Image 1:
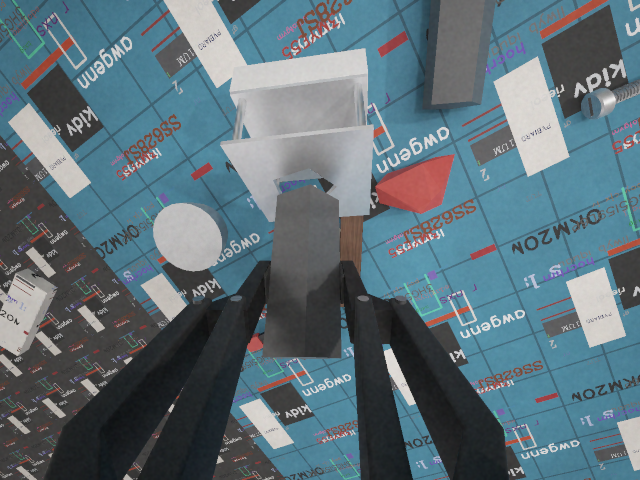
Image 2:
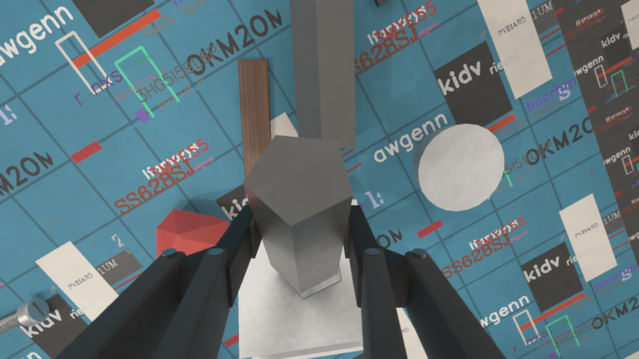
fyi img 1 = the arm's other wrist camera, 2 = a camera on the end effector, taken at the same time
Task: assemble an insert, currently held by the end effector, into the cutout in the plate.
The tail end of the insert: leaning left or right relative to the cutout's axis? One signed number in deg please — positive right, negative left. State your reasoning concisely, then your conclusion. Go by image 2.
Tip at (305, 259)
50 mm back along its center line: (303, 223)
If it were straight, that would be at (301, 223)
The difference has a component of 2.1 px right
At about 2.19 px/mm, that's 2.1 / 2.19 = 1.0 mm
Its tail end leans asin(1.0 / 50) = 1° that way, so its tip points left
Answer: 1
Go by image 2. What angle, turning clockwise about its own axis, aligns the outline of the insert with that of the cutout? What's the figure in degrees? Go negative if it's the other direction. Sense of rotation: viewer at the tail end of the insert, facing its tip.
3
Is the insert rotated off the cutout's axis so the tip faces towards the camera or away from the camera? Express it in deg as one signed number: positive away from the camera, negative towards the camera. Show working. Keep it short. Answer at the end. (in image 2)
Tip at (305, 259)
50 mm back along its center line: (303, 223)
If it were straight, that would be at (301, 223)
The difference has a component of 0.0 px away from the camera
At about 2.0 px/mm, that's 0.0 / 2.0 = 0.0 mm
Its tail end leans asin(0.0 / 50) = 0° that way
Answer: 0
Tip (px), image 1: (307, 203)
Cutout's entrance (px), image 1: (304, 189)
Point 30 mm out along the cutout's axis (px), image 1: (303, 229)
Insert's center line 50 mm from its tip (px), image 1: (304, 277)
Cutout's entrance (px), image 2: (310, 263)
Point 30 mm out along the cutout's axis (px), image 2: (308, 246)
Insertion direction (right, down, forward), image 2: [0.00, 0.52, 0.85]
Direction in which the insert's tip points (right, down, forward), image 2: [-0.01, 0.53, 0.85]
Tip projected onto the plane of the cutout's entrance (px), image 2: (306, 264)
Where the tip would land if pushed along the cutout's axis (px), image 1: (307, 188)
